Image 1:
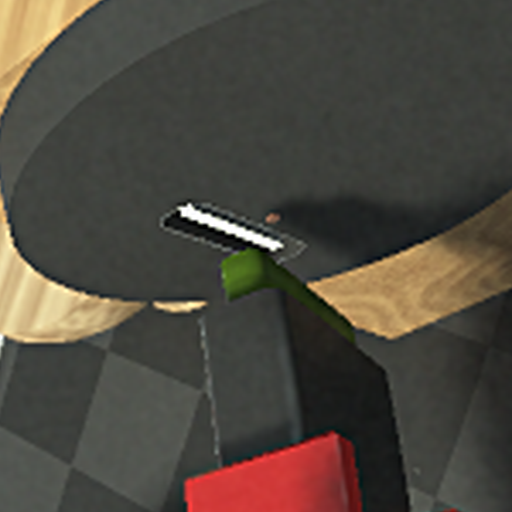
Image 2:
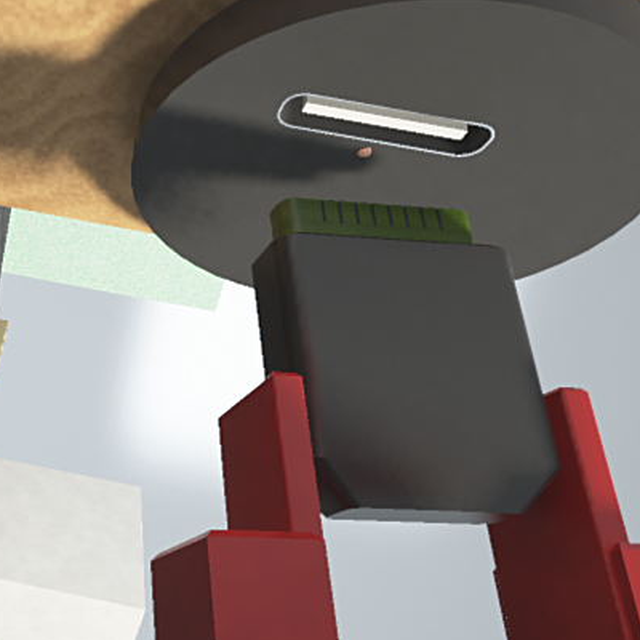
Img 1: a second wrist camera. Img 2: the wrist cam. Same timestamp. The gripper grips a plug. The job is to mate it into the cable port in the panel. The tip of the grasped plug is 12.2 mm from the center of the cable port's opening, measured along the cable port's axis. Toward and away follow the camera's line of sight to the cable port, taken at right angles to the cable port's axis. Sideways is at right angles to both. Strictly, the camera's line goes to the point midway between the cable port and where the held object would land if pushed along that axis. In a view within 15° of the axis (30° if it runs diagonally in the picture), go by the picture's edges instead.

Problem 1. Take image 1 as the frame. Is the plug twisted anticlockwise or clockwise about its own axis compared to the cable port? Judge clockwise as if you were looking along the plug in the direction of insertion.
clockwise

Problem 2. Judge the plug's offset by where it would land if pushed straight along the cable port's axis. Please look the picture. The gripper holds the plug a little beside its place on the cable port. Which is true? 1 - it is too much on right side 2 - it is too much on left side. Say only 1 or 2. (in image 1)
1

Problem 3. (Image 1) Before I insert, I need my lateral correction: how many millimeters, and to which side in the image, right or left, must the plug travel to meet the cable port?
4.8 mm, left

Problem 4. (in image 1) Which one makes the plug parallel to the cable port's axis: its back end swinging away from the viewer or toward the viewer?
away

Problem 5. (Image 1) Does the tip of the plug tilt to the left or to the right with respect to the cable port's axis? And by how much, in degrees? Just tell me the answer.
5° right

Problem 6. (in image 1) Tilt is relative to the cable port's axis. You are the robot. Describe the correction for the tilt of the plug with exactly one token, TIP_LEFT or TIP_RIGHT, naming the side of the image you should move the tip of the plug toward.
TIP_LEFT

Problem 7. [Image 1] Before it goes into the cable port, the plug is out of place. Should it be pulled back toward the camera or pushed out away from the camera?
Pushed out

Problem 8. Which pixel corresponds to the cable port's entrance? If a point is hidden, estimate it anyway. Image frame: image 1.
(237, 235)

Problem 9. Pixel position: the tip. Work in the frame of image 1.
(291, 295)

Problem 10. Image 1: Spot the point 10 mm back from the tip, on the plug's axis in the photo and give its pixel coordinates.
(303, 361)

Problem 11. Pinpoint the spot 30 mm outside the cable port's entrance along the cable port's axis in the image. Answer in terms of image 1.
(292, 432)

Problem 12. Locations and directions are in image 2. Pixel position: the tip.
(367, 214)

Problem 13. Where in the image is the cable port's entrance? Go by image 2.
(383, 125)

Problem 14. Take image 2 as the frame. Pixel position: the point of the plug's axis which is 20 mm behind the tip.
(389, 333)

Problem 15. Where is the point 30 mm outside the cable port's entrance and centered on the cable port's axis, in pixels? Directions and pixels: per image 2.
(378, 299)

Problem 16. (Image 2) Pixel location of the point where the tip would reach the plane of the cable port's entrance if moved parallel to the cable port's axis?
(369, 149)

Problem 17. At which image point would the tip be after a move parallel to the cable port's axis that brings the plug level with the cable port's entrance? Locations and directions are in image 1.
(266, 217)
